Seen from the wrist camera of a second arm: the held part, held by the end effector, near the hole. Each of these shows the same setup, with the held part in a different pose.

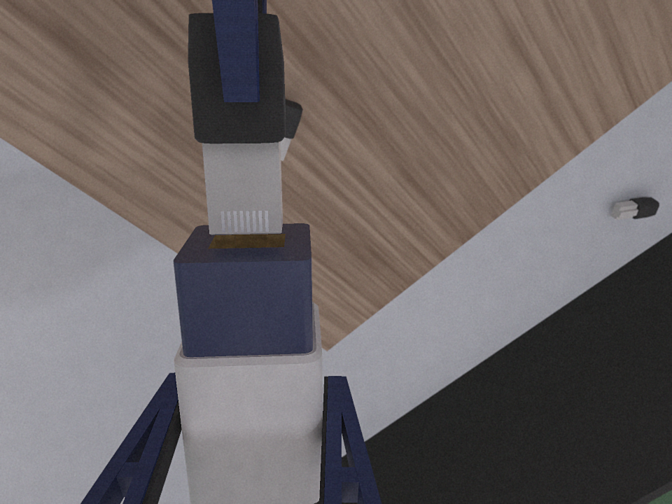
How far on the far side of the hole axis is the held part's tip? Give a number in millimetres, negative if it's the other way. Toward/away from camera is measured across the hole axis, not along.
0.0
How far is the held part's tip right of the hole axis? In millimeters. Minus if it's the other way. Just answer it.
0.0
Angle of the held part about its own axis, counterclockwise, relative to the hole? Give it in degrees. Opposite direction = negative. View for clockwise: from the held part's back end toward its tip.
0
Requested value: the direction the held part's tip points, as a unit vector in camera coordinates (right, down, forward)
[0.00, 0.95, 0.32]

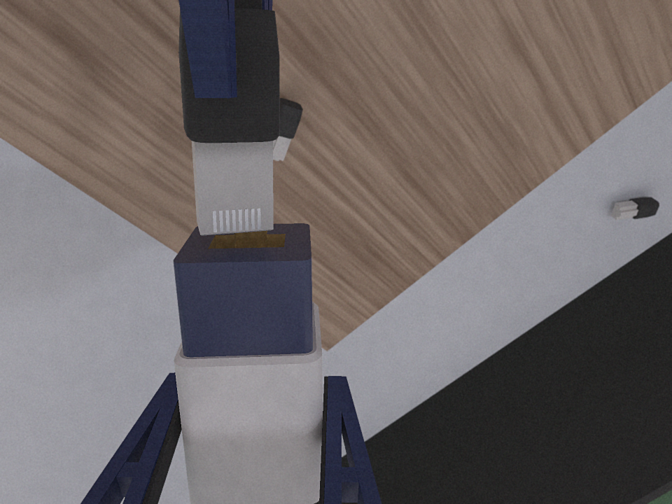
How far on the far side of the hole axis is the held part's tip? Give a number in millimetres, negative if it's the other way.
-1.0
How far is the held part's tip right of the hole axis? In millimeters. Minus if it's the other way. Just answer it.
-2.1
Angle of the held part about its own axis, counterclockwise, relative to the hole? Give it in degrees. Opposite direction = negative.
+15
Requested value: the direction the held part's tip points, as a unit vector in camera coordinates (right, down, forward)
[-0.04, 0.93, 0.37]

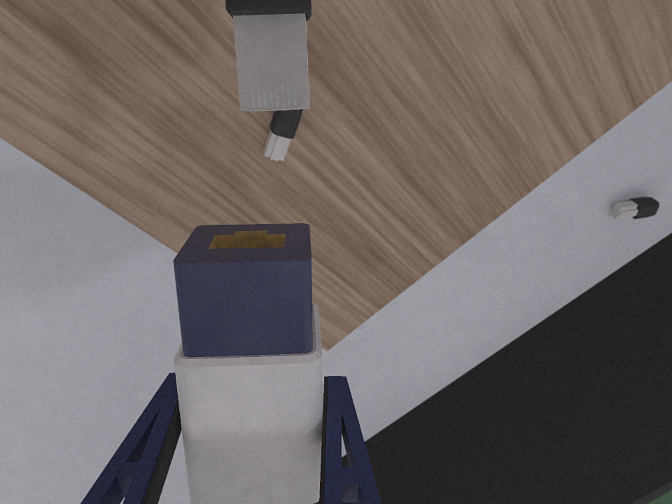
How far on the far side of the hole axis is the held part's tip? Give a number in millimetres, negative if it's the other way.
+8.6
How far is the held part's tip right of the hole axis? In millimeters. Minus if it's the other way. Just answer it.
+5.8
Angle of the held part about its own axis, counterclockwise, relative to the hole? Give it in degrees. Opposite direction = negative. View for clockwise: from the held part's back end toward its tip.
-2
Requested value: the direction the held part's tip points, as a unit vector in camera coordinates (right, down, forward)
[0.04, 0.97, 0.24]

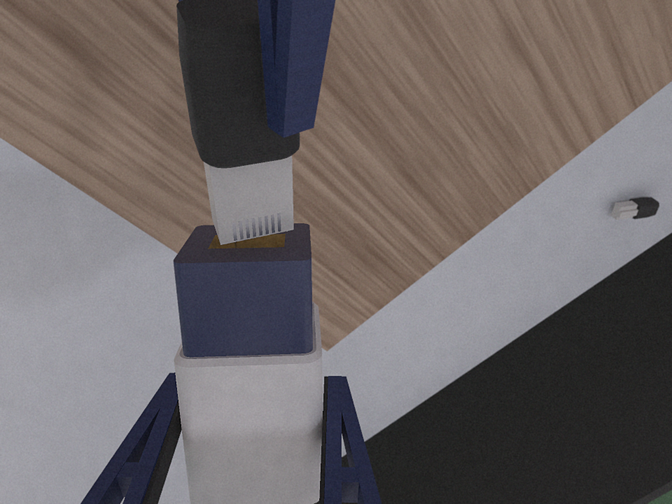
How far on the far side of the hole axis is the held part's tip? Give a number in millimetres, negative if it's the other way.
-4.1
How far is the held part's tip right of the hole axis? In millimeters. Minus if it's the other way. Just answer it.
+0.9
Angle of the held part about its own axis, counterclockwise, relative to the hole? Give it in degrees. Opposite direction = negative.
+18
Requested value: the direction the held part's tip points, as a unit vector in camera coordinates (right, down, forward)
[-0.03, 0.76, 0.64]

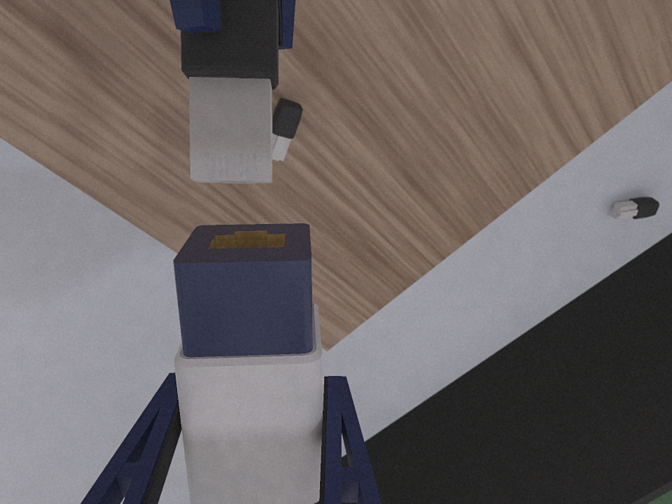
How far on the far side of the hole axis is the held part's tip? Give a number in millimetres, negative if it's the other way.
-4.9
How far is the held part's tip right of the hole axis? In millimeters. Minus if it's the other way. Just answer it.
-1.8
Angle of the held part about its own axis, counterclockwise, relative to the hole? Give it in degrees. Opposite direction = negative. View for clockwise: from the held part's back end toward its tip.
+1
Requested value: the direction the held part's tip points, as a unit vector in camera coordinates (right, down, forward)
[0.00, 1.00, 0.07]

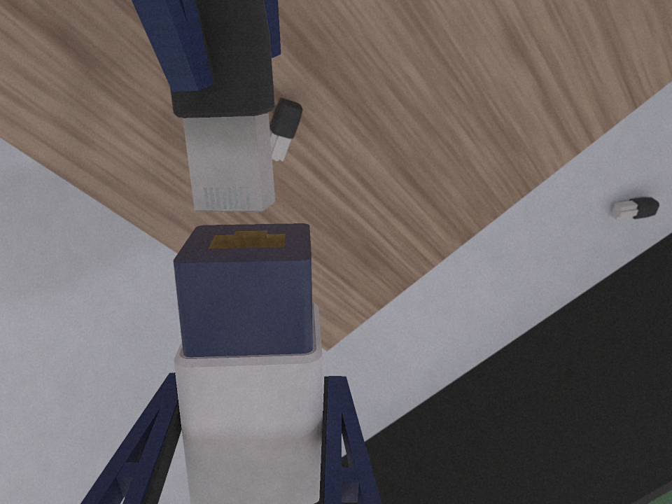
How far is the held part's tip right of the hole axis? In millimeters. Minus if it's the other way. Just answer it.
-1.7
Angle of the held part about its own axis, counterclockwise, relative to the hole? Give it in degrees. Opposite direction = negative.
-14
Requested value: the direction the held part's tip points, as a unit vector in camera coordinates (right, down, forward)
[0.04, 0.95, 0.31]

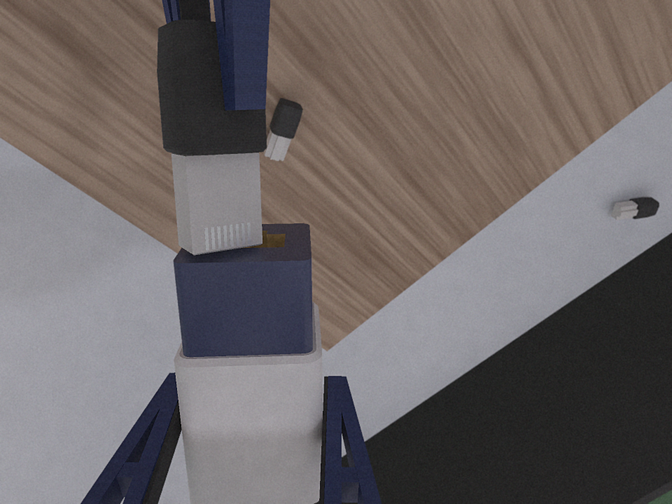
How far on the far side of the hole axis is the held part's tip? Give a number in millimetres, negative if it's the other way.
-3.5
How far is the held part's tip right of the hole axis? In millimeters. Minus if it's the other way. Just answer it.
-4.5
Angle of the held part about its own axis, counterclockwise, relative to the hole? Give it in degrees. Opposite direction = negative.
+31
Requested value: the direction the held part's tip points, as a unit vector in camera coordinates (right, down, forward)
[0.00, 0.97, 0.25]

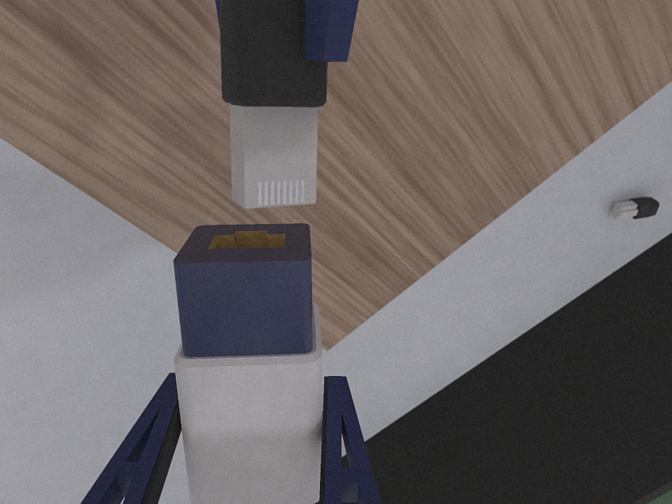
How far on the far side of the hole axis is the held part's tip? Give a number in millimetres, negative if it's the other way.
-4.1
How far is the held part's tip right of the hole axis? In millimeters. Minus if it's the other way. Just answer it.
+4.4
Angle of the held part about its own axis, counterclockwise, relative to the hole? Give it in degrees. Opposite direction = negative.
+24
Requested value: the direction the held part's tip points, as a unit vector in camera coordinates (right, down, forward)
[-0.03, 0.95, 0.30]
